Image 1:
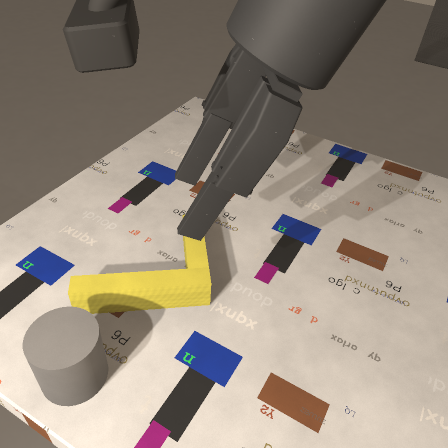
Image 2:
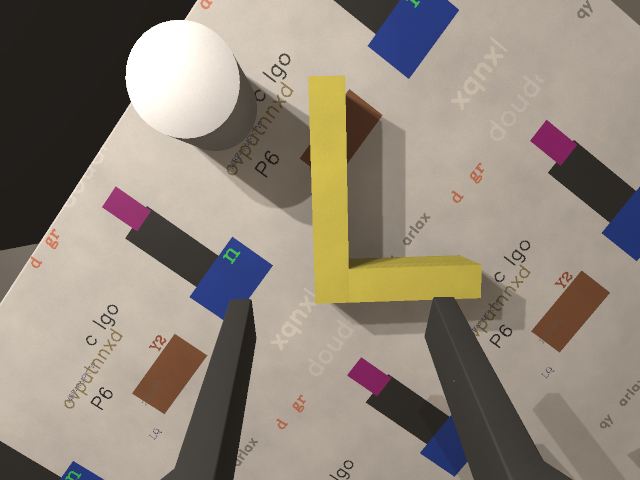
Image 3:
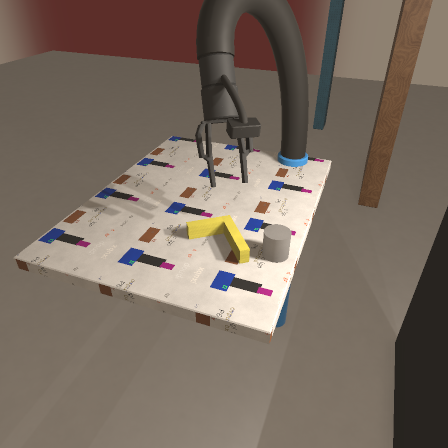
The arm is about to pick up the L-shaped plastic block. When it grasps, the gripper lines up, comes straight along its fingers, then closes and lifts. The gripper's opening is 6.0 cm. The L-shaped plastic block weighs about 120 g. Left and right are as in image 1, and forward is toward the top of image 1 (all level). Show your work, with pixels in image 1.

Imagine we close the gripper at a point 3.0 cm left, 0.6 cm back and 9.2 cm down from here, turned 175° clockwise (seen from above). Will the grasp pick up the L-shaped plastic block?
Open fingertips: [151, 260] and [156, 309]
Their height above the table: 2.9 cm
Way in: clear.
The fingers overlap it by 0.8 cm from their tips.
Width at the pads: 2.0 cm
Once gripped, the pads press on it head-on.
Weight: about 120 g
Center of mass: [163, 274]
The pads can hold that.
Answer: Yes.
